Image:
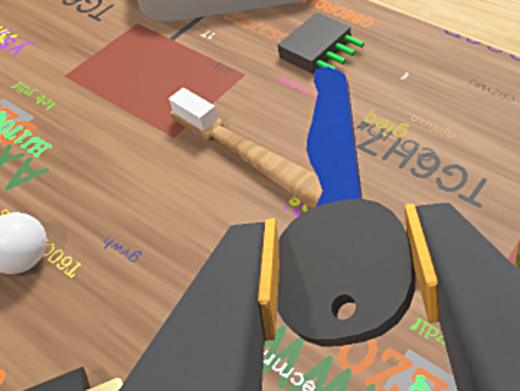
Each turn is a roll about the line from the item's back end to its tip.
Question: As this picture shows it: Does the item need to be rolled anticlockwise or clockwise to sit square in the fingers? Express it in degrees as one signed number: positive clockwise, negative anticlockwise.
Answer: 13
